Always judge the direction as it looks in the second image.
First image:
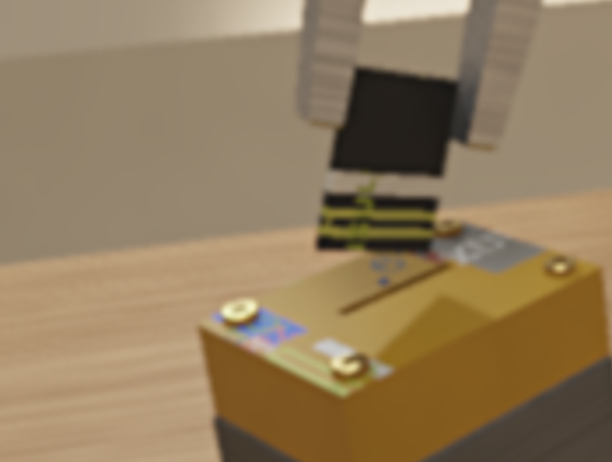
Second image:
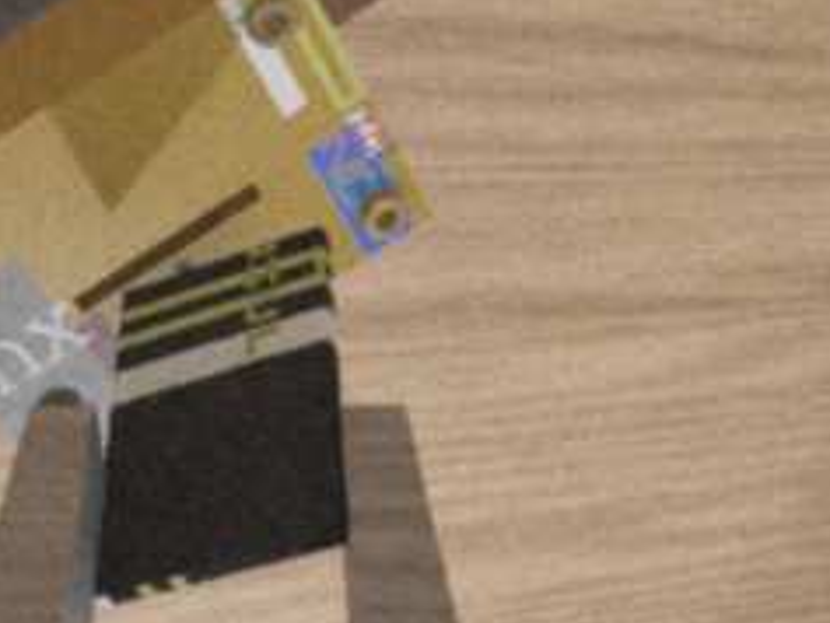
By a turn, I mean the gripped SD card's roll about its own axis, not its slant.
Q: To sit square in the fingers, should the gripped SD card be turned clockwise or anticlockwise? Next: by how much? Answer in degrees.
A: clockwise, 25.3°
